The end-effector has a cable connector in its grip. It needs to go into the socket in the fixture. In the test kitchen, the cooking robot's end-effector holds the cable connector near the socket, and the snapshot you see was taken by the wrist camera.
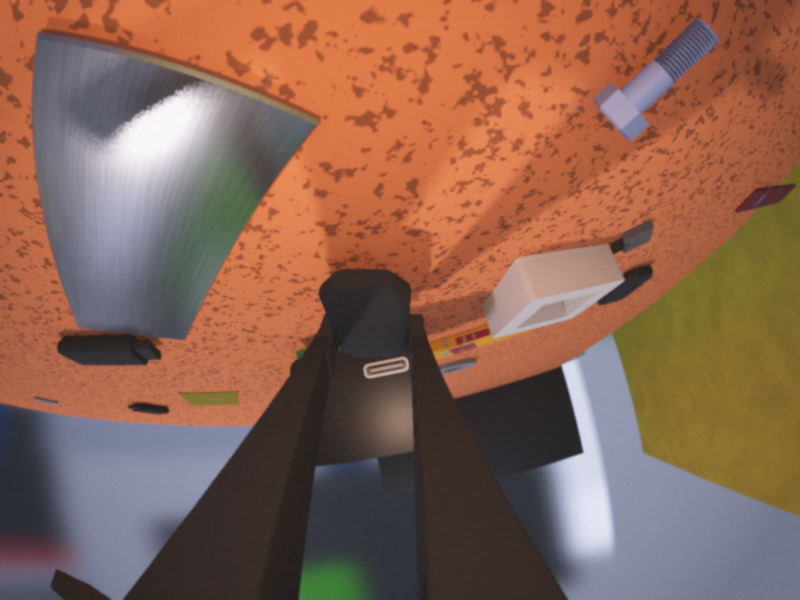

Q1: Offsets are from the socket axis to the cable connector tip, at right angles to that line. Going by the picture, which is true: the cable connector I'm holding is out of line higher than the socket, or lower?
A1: higher
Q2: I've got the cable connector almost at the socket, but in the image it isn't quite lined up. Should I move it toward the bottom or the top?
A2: bottom
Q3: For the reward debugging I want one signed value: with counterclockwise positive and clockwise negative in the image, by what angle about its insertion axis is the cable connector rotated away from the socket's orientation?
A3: -12°
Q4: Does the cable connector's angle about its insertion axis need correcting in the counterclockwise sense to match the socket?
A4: Yes.
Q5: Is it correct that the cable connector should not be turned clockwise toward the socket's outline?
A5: Yes
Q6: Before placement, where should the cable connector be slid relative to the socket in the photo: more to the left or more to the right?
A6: It should be slid more to the right.
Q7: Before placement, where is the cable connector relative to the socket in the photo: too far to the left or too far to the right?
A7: It's too far to the left.
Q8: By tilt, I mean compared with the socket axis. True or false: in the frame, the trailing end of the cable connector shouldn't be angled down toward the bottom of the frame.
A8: False
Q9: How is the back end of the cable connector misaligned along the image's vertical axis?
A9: Tilted up
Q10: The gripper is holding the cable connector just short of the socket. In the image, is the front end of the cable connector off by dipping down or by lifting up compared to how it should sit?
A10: down
